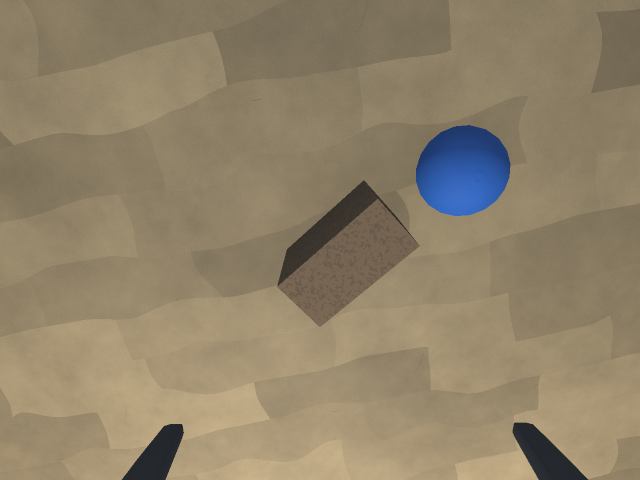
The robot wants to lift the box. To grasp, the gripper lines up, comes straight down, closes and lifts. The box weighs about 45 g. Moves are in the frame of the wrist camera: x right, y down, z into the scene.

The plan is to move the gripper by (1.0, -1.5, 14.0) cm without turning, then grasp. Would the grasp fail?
Yes

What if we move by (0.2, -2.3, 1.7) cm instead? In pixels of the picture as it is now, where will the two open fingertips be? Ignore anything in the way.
(209, 333) and (493, 332)

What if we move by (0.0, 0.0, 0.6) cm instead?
(190, 419) and (503, 417)

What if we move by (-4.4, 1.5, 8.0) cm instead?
(156, 376) and (342, 375)

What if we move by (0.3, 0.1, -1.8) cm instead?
(167, 470) and (566, 469)

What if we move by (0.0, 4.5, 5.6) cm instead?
(231, 464) and (444, 463)

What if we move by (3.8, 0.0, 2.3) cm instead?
(316, 394) and (586, 393)

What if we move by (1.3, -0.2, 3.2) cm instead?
(249, 378) and (500, 376)
